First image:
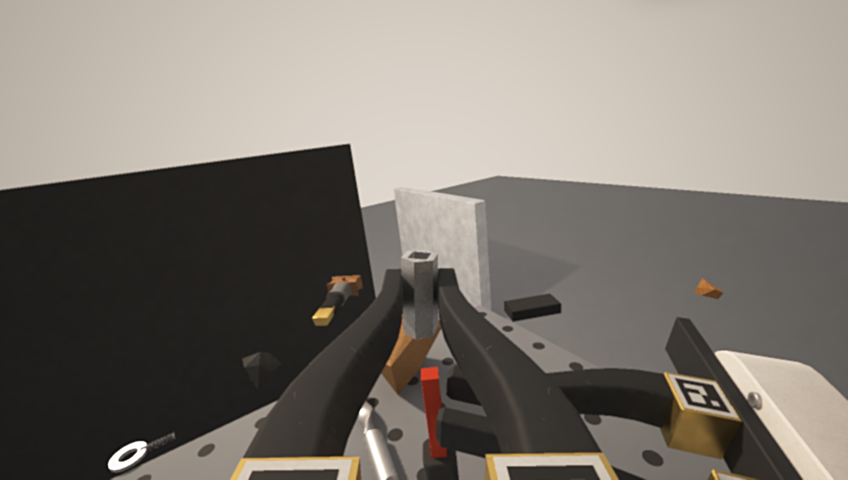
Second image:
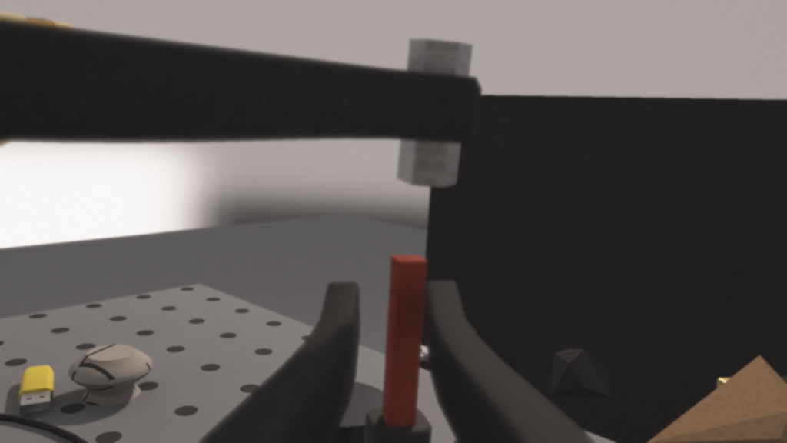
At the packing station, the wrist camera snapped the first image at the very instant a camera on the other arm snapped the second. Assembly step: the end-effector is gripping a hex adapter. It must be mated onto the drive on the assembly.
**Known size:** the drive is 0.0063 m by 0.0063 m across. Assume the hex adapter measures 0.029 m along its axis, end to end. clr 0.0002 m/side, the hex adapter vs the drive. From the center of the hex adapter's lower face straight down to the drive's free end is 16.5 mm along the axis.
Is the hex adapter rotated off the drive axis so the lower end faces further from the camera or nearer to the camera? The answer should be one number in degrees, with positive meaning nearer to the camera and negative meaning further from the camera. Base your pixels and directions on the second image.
-5
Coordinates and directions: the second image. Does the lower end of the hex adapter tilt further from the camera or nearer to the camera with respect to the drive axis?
Further
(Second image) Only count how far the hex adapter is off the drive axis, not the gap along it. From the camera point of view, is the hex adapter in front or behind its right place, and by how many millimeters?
Behind, 2.4 mm
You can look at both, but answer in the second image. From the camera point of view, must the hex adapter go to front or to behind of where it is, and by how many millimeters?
To front, 2.4 mm
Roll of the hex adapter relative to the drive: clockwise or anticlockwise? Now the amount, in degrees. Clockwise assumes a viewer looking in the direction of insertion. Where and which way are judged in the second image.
Clockwise, 17 degrees
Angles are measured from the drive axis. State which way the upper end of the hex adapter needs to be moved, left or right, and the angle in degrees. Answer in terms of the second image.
Left, 2 degrees
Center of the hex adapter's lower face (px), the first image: (420, 330)
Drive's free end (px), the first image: (429, 373)
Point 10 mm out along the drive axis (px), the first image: (426, 350)
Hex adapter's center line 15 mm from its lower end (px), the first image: (420, 293)
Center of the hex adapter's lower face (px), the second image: (426, 181)
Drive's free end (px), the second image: (408, 258)
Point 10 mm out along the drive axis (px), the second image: (411, 212)
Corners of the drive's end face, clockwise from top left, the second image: (390, 254), (418, 254), (427, 261), (399, 261)
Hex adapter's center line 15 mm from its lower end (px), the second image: (433, 111)
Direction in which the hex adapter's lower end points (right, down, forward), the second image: [-0.09, 0.96, 0.25]
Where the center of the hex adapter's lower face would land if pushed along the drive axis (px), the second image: (421, 256)
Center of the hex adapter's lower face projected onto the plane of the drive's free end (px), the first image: (425, 367)
